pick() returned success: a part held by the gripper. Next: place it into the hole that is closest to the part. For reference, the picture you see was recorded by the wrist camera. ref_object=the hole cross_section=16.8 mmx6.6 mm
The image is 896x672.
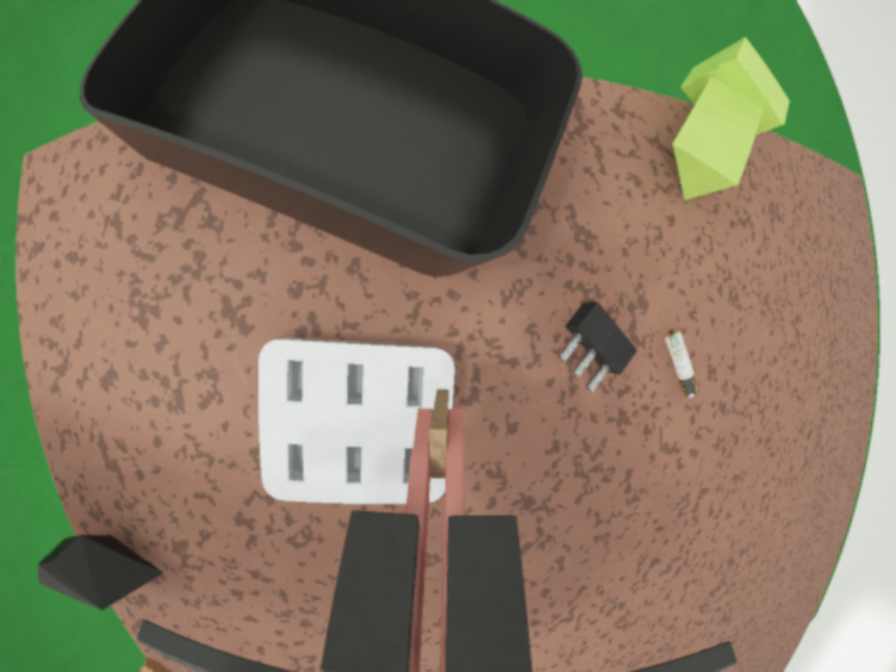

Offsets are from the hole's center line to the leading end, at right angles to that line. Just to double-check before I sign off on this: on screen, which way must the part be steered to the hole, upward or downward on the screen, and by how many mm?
Upward, 3.5 mm

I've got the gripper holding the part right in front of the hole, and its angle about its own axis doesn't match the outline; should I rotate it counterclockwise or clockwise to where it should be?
Rotate it 4° clockwise.

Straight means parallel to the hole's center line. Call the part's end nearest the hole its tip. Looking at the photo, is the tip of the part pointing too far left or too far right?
It's pointing too far right.

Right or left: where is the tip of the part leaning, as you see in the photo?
right

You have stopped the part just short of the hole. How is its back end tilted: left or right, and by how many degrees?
Left, 15°

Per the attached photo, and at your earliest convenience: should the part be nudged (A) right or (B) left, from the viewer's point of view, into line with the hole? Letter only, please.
B

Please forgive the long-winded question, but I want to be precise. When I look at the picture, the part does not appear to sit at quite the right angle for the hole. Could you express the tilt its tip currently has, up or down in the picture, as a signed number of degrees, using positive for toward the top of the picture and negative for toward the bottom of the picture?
+6°
